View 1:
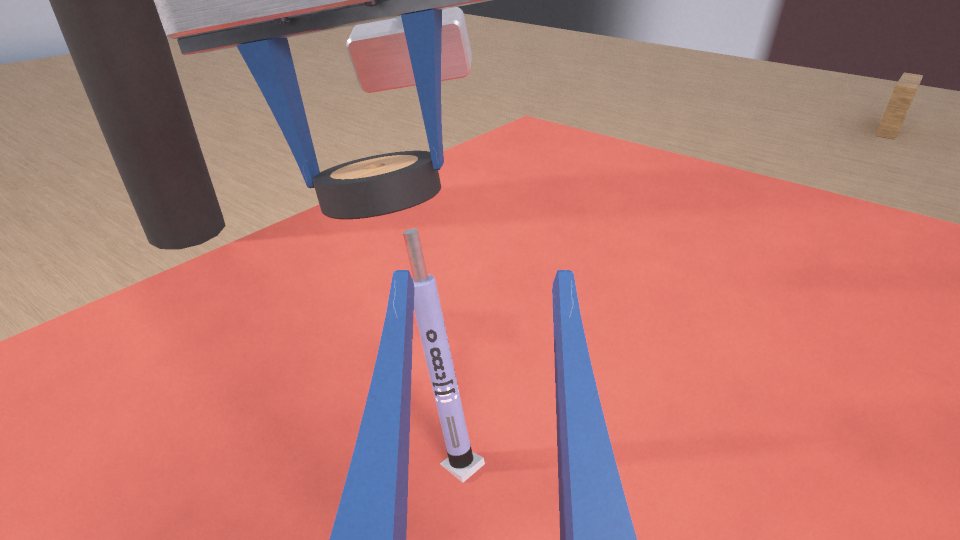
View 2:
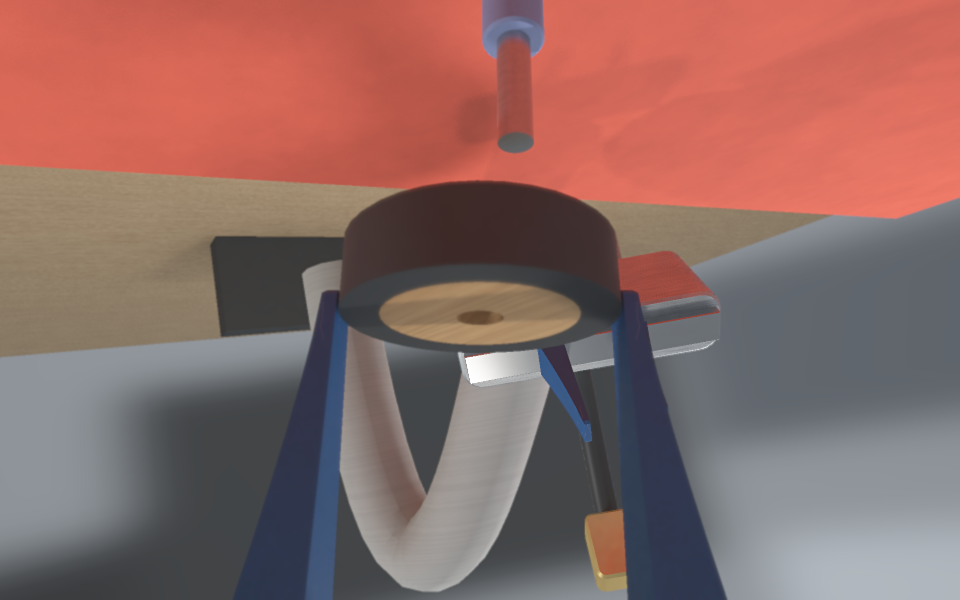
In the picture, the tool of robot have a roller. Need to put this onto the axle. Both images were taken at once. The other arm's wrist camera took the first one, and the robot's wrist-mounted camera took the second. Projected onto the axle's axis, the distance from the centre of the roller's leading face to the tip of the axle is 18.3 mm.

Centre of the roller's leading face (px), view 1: (382, 199)
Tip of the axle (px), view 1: (410, 231)
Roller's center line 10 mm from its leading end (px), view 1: (376, 176)
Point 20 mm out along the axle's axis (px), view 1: (400, 188)
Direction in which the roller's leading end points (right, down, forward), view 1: [0.16, 0.90, 0.40]
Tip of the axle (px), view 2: (515, 143)
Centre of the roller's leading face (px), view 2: (480, 247)
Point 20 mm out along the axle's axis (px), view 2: (517, 237)
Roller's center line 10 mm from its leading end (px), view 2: (480, 295)
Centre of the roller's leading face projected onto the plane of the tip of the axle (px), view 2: (480, 165)
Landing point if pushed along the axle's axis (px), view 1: (391, 239)
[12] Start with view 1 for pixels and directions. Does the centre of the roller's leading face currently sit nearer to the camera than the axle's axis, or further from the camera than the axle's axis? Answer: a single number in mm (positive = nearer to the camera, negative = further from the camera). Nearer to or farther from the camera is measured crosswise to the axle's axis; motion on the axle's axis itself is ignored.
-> 6
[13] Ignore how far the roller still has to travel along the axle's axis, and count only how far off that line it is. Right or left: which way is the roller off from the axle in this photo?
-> It's off to the left.
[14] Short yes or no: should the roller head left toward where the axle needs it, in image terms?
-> No
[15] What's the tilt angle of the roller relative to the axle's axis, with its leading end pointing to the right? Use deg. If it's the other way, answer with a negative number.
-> 0.0
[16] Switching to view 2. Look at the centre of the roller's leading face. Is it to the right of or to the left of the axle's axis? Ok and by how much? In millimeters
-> Left, 7 mm
